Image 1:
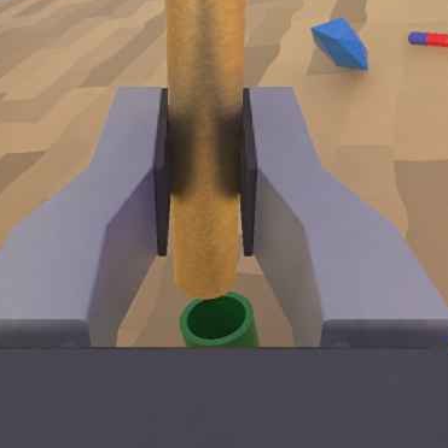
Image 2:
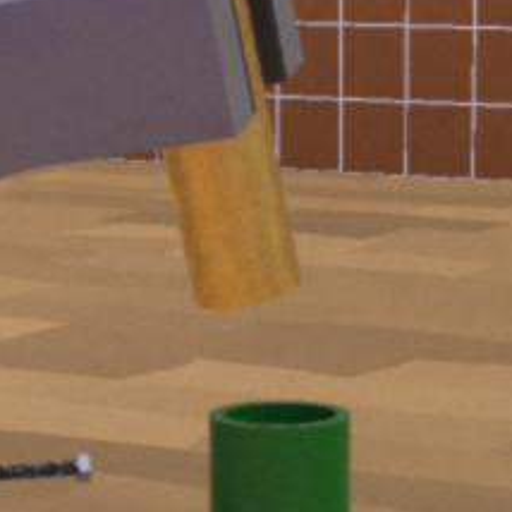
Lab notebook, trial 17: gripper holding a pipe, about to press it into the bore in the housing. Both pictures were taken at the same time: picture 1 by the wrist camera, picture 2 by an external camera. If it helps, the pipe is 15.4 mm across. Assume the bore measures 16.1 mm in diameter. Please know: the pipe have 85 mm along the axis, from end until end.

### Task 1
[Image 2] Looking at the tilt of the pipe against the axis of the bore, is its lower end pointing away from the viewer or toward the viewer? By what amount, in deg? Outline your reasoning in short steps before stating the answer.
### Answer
If it were straight, the pipe would be seen about 81° from end-on
It's seen about 73° from end-on
Its upper end leans 81 - 73 = 8° toward the viewer, so its lower end points away from the viewer
Final answer: away, 8°
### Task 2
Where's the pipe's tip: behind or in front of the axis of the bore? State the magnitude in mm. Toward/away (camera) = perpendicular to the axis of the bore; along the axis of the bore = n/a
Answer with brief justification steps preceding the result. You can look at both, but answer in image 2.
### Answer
Image 2: lower end at (247, 290), bore at (279, 413)
Image 1: lower end at (205, 274), bore at (216, 316)
Let g be the gap along the axis, d the offset away from image 2's camera, and s the offset to the right in image 2
s ≈ -4.5 mm
In image 2 it looks 17.3 mm out along the axis: 0.98 g + 0.19 d = 17.3
In image 1 it looks -0.2 mm across the axis (right is positive): -0.99 d - 0.1 s = -0.2
Solving: g = 17.5 mm, d = 0.7 mm
Final answer: behind, 0.7 mm
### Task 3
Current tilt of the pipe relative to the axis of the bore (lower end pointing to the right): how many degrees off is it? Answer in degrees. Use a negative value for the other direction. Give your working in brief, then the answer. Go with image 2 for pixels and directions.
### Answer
Lower end at (247, 290)
20 mm back along its center line: (219, 153)
If it were straight, that would be at (247, 146)
The difference has a component of 27.4 px to the left
At about 7.26 px/mm, that's 27.4 / 7.26 = 3.8 mm
Its upper end leans asin(3.8 / 20) = 11° that way, so its lower end points to the right
Final answer: +11
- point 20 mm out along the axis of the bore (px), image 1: (201, 255)
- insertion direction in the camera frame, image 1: [0.19, 0.90, 0.39]
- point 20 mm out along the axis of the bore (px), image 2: (279, 272)
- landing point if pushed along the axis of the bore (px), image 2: (248, 412)
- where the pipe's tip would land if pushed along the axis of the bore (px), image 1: (218, 328)
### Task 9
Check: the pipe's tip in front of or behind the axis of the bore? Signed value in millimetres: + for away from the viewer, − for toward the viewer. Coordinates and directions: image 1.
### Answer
-4.5
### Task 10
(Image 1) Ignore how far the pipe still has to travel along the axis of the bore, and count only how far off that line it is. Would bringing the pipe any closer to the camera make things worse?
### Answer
Yes
